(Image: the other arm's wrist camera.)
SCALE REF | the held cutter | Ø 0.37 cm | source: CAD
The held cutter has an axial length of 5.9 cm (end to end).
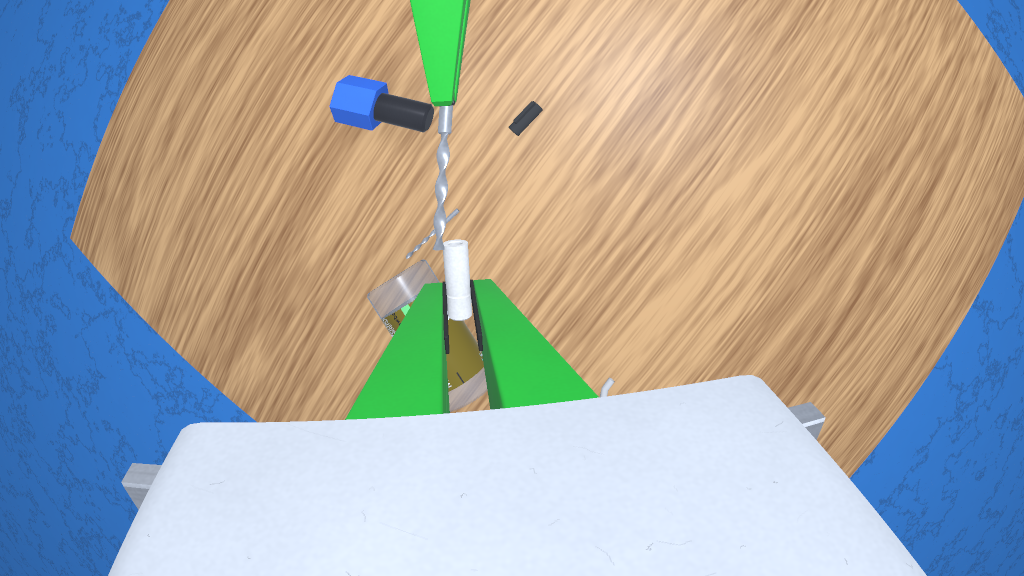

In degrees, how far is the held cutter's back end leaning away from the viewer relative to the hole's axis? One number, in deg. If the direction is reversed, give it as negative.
7
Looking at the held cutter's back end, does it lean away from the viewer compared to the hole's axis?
yes
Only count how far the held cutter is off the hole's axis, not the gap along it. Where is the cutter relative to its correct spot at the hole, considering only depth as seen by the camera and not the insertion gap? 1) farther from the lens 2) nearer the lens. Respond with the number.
2
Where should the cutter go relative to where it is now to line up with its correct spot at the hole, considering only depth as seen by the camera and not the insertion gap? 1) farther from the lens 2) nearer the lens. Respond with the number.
1
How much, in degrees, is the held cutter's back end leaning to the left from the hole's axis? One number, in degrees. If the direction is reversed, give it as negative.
-6
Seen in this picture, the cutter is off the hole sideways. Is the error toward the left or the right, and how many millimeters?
Toward the left, 4.8 mm
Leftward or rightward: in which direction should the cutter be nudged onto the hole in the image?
Rightward
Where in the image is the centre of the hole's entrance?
(455, 243)
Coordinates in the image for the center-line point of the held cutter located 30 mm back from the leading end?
(443, 142)
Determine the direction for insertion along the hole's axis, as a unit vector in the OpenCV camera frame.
[0.03, 0.93, 0.37]
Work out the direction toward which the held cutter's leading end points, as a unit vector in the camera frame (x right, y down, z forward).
[-0.06, 0.97, 0.24]
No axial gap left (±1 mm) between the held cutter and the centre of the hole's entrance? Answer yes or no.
yes
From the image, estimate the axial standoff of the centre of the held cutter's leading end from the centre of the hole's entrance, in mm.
0.7 mm
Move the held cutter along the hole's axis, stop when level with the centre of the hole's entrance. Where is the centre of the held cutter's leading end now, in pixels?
(438, 251)
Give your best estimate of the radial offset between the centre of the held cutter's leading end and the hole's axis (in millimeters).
9.0 mm
